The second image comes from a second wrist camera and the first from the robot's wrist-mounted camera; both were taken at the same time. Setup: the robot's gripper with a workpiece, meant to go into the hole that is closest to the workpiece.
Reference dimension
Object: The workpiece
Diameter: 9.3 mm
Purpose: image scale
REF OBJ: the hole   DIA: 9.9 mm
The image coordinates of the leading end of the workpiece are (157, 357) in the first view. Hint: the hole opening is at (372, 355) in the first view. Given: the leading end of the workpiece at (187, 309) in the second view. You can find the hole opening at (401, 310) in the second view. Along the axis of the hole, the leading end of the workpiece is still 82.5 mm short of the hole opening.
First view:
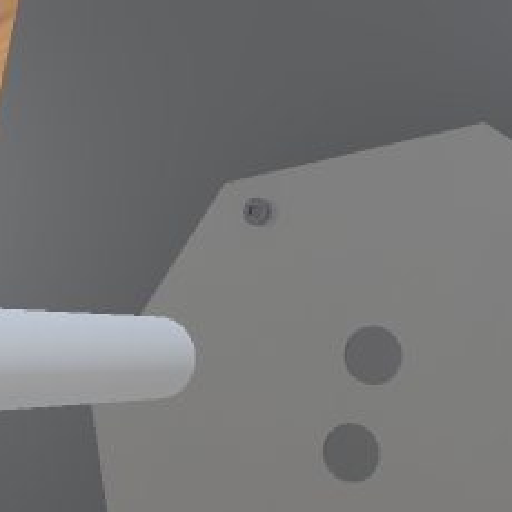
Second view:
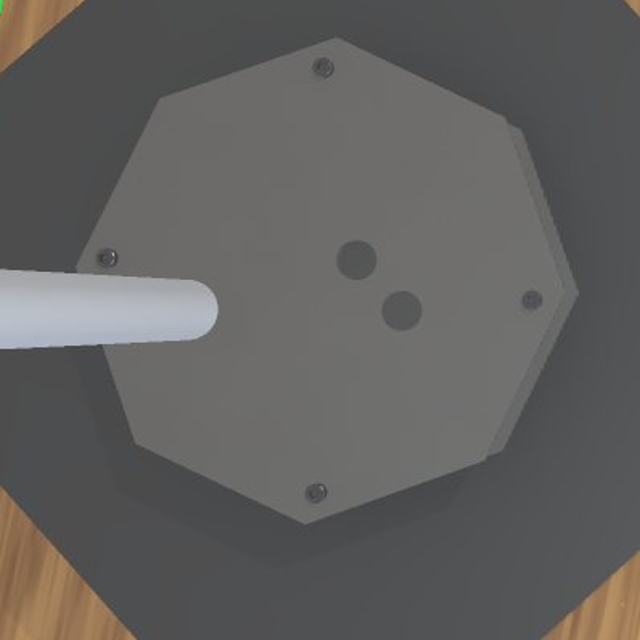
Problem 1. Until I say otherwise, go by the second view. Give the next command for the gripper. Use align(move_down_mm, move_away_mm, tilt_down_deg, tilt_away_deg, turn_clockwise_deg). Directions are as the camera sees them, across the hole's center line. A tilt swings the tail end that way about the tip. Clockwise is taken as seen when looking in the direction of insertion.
align(0.1, 0.0, 0, 0, 0)
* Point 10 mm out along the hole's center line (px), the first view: (354, 355)
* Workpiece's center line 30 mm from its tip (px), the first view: (19, 359)
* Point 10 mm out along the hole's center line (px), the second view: (384, 310)
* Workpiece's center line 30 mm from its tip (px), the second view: (29, 309)
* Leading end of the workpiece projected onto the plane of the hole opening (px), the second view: (401, 310)
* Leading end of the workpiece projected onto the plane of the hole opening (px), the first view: (372, 356)
